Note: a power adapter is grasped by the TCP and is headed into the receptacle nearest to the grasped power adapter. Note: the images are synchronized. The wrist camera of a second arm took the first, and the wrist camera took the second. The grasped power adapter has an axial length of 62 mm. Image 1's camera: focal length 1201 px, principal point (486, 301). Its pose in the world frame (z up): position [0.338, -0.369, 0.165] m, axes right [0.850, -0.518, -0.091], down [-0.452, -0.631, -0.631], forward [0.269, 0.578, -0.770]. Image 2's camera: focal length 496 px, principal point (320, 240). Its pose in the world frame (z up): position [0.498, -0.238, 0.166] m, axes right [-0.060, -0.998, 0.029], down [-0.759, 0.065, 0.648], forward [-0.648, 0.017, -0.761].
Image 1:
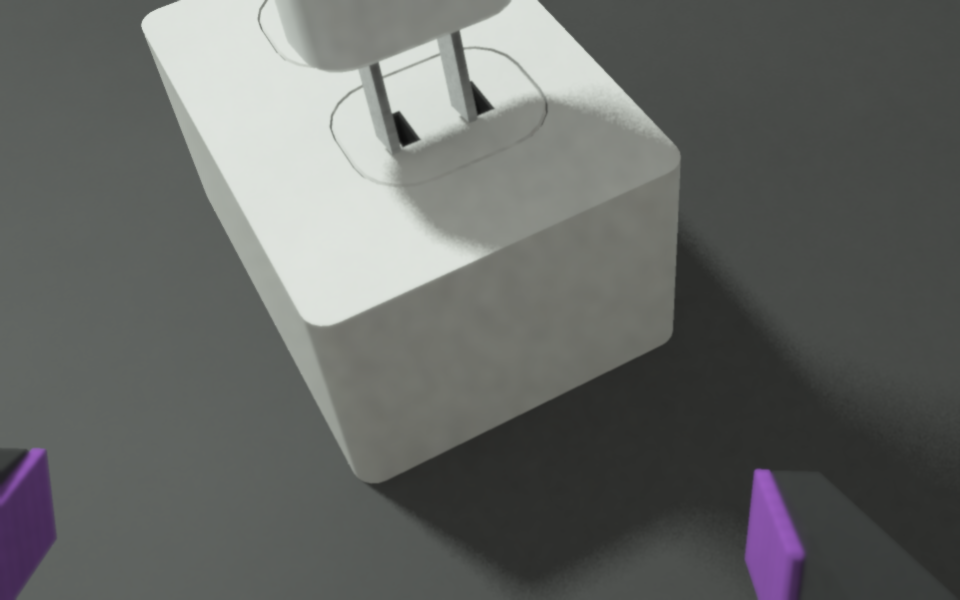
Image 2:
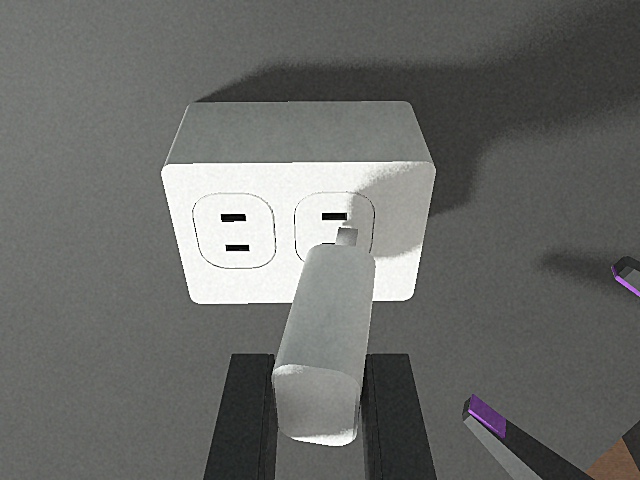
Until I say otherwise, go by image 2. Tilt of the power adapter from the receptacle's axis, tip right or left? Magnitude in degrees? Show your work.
Tip at (347, 244)
50 mm back along its center line: (323, 369)
If it were straight, that would be at (361, 373)
The difference has a component of 38.3 px left
At about 3.96 px/mm, that's 38.3 / 3.96 = 9.7 mm
Its rear end leans asin(9.7 / 50) = 11° that way, so its tip points right
So: Right, 11°
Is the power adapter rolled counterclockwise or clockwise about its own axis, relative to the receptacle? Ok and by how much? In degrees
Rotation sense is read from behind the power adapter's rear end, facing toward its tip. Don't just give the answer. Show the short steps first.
Across its tip, its midline runs from (338, 243) to (357, 245)
Matched to the receptacle, that would run from (338, 243) to (357, 245)
So it's rolled about 0°
So: 0°
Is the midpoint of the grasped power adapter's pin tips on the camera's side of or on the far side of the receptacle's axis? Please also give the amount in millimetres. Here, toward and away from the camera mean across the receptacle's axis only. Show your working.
Image 2: tip at (347, 244), receptacle at (334, 231)
Image 1: tip at (427, 129), receptacle at (438, 113)
Let g be the gap along the axis, d the offset away from image 2's camera, and s the offset to the right in image 2
s ≈ 4.1 mm
In image 2 it looks 4.4 mm out along the axis: 0.64 g + 0.77 d - 0.02 s = 4.4
In image 1 it looks -2.2 mm out along the axis: 0.75 g - 0.29 d - 0.59 s = -2.2
Solving: g = 1.9 mm, d = 4.2 mm
So: Far side, 4.2 mm
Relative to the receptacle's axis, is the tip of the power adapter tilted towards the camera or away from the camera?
Away
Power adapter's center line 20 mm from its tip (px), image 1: (398, 8)
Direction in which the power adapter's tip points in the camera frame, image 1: [0.17, 0.75, 0.64]
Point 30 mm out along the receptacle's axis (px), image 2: (339, 299)
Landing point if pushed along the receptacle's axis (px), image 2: (347, 240)
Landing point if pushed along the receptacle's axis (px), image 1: (429, 139)
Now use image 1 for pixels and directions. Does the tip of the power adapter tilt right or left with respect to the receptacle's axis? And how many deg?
Right, 3°
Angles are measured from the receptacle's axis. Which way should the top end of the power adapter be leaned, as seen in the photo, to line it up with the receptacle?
Right
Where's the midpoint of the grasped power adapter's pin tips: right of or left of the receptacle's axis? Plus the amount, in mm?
Left, 2.0 mm
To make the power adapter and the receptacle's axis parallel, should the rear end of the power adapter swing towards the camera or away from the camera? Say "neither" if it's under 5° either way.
Towards
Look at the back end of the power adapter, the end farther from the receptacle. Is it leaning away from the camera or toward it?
Away
